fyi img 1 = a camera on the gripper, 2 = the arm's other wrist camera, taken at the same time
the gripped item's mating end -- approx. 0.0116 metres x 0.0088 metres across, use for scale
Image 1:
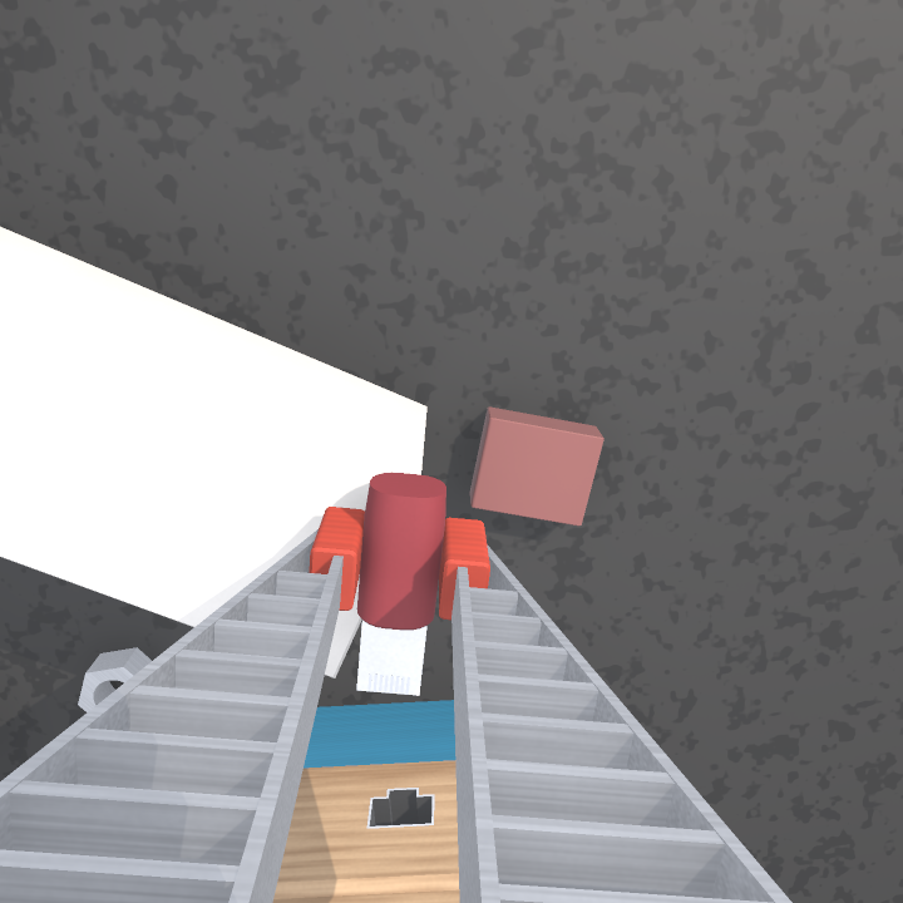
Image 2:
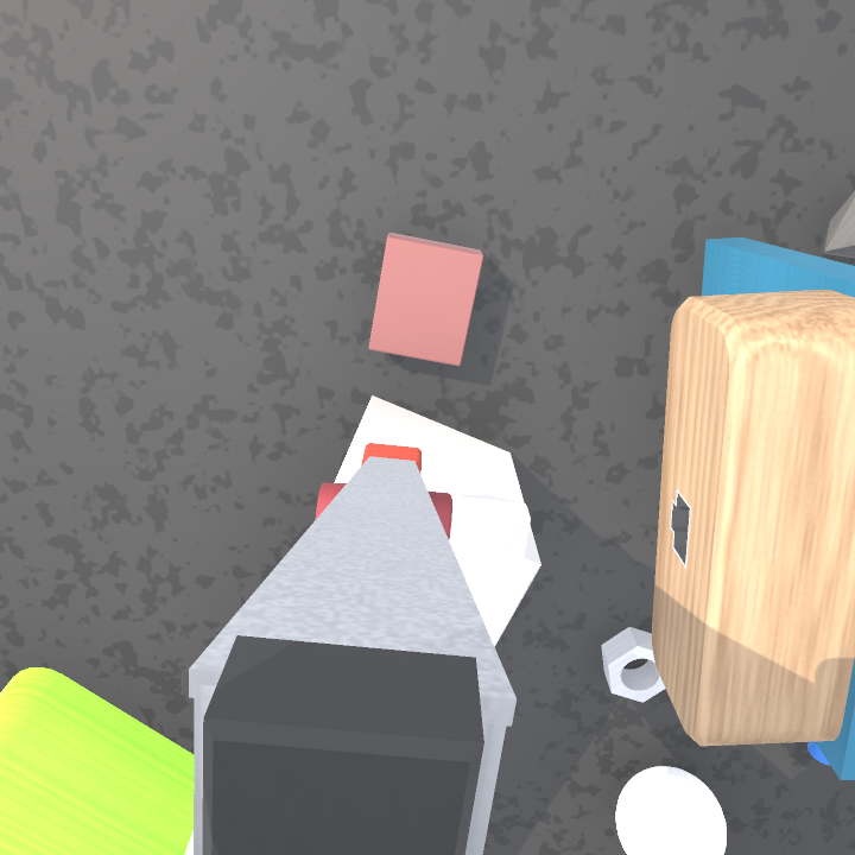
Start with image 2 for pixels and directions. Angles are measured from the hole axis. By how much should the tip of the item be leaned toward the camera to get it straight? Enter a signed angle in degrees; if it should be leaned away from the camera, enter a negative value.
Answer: 5°
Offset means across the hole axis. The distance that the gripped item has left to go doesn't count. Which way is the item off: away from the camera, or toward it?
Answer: toward
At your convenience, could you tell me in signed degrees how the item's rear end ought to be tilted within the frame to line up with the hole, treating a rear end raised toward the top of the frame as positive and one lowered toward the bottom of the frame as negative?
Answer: -8°
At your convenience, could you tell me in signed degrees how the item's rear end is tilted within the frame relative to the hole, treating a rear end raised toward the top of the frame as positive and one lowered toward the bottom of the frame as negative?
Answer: +8°
